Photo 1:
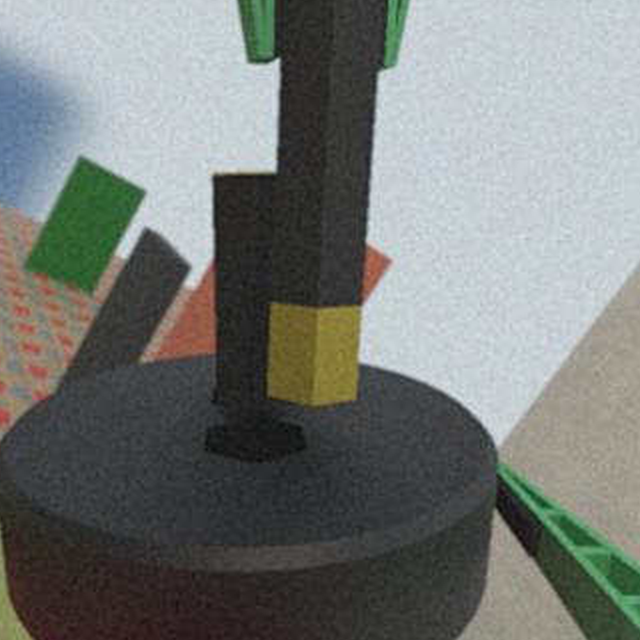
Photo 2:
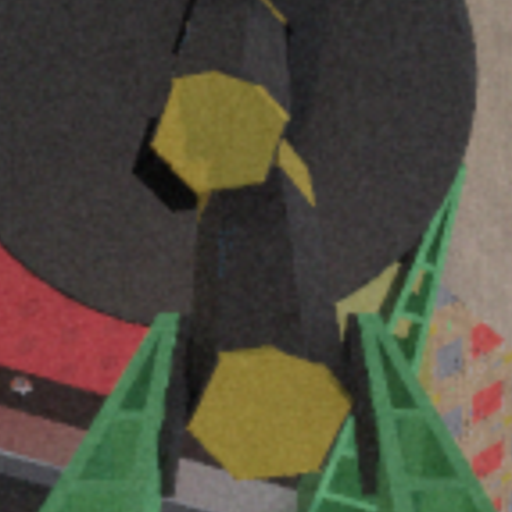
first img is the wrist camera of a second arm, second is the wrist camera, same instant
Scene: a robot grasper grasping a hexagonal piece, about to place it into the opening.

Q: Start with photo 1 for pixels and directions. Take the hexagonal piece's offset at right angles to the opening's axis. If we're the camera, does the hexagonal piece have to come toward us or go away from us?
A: toward us
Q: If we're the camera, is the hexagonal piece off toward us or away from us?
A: away from us
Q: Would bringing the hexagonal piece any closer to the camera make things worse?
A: No
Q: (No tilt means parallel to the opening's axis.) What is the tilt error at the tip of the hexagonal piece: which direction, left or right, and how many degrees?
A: Left, 2°
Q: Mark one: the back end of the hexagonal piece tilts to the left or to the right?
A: right
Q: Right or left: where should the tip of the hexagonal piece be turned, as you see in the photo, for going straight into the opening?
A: right
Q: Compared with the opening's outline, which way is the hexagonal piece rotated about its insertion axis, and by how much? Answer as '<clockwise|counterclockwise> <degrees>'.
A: clockwise 4
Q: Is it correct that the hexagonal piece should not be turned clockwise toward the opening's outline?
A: Yes
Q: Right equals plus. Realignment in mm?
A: -10.7 mm
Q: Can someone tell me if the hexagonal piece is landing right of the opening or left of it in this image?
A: It's landing right of it.
